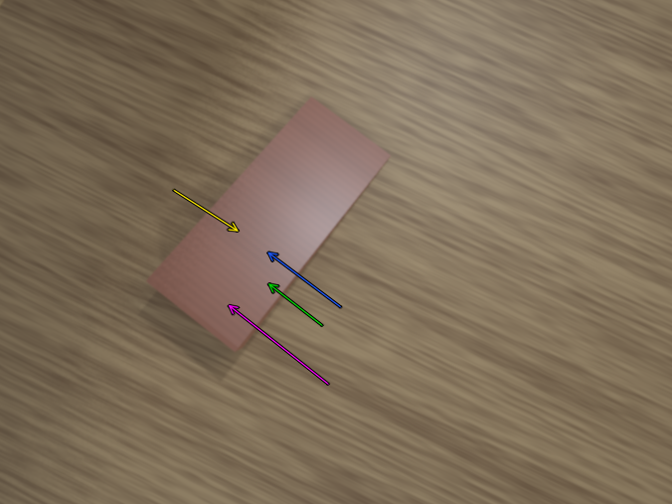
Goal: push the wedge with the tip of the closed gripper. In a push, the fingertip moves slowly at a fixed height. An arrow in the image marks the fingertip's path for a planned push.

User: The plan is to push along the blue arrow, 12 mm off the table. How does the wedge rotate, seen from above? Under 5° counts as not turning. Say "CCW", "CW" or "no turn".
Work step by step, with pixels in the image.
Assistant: The push goes from (340, 306) to (268, 252).
In the image, it goes mostly left.
The center of mass is at (256, 241).
The push's line passes through the center of mass.
Pushing left, through the center of mass, slides it with almost no turn.
Answer: no turn
